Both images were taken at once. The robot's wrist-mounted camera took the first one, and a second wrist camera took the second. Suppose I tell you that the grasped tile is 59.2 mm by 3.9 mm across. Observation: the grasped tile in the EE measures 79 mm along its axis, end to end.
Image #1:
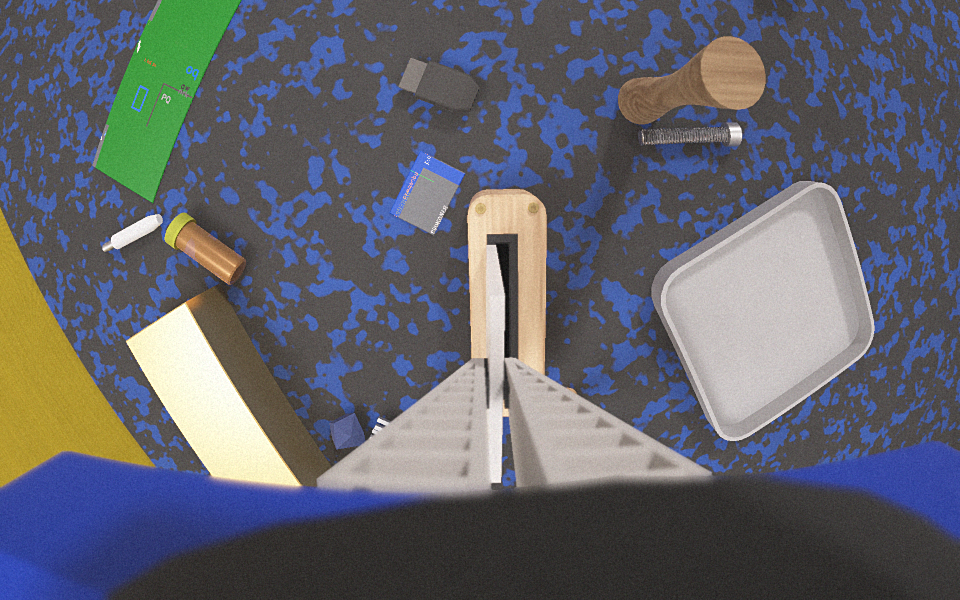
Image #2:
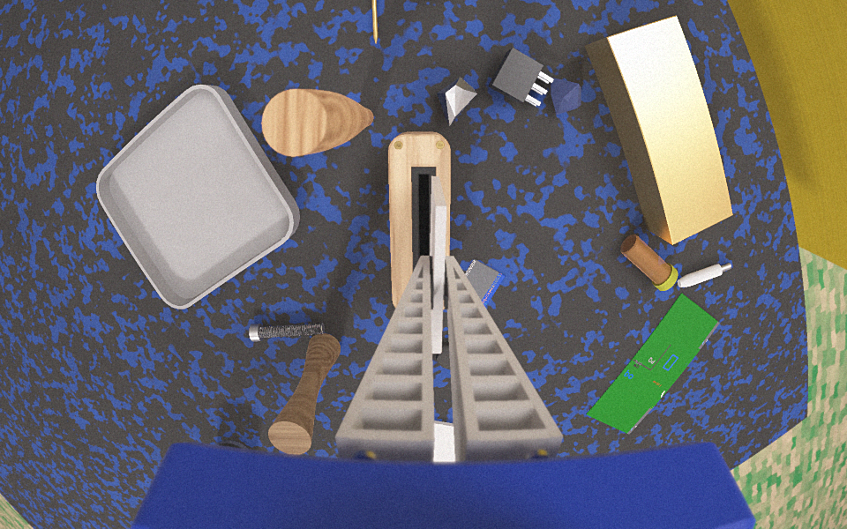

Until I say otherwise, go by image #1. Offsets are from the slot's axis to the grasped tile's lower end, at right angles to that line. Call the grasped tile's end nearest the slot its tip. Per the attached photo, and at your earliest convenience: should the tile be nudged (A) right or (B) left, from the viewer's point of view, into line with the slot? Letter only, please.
A
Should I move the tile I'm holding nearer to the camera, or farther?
I should move it farther.
